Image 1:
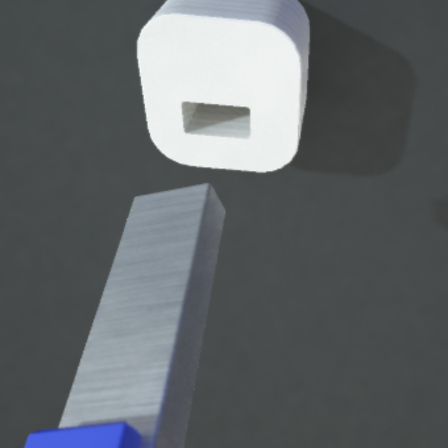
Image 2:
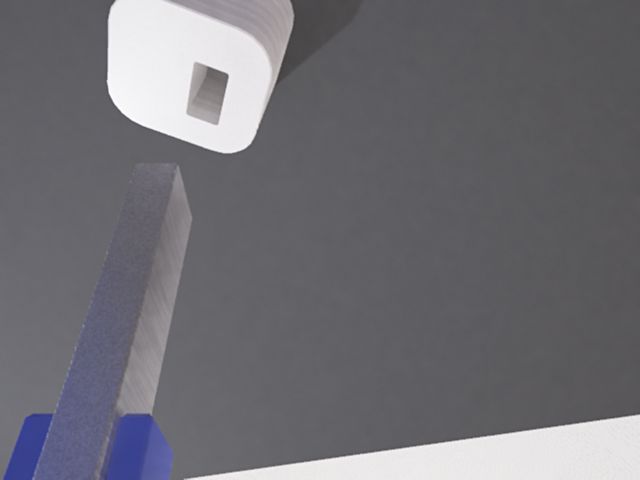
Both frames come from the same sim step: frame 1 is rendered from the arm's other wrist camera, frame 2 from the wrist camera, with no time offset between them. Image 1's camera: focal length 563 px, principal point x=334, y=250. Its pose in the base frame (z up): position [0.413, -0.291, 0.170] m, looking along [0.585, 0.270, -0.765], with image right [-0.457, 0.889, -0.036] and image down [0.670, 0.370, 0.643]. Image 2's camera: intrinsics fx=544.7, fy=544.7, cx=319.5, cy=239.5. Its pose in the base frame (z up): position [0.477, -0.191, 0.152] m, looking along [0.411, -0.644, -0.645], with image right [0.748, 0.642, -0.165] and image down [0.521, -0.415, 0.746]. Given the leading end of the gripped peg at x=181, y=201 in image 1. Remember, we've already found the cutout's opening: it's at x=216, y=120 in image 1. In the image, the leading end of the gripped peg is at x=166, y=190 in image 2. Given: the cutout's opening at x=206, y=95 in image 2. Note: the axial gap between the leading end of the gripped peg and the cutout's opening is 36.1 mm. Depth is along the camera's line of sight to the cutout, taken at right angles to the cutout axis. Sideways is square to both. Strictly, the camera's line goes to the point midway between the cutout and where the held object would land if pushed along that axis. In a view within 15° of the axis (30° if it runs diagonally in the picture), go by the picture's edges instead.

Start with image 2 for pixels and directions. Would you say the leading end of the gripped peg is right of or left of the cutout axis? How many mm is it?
2 mm right
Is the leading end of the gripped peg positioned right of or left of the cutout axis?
right
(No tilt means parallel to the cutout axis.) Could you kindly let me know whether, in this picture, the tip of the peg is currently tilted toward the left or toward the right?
The tip is tilted toward the left.
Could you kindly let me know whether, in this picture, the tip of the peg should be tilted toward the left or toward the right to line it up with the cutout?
The tip should be tilted toward the right.
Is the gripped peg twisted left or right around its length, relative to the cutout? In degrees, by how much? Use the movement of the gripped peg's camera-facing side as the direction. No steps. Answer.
18.0° left
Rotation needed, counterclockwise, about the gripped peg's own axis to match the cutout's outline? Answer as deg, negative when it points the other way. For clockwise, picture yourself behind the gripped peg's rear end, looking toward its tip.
-18.0
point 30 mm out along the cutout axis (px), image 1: x=191, y=180
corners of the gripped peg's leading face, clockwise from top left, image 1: x=139, y=195, x=208, y=182, x=222, y=207, x=155, y=218
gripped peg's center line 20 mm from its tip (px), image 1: x=164, y=270
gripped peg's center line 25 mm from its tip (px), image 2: x=143, y=276
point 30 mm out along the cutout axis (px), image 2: x=168, y=167
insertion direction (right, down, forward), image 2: [0.16, -0.75, 0.65]
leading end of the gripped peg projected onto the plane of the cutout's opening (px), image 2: x=211, y=99
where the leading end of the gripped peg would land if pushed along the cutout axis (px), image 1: x=213, y=125
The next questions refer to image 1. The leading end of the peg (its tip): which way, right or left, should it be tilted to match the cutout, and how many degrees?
Right, 6.0°
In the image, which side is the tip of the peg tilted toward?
Left
